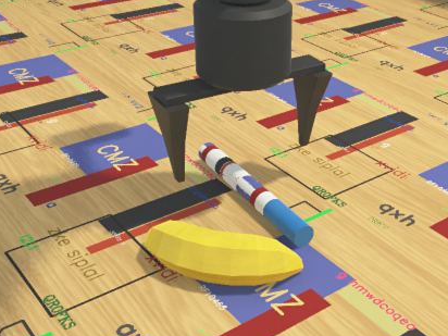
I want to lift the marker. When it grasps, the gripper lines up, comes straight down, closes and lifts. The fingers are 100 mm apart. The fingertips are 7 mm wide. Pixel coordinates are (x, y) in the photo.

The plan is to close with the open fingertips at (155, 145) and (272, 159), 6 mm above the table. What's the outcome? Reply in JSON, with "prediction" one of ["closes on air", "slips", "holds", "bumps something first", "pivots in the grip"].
{"prediction": "slips"}
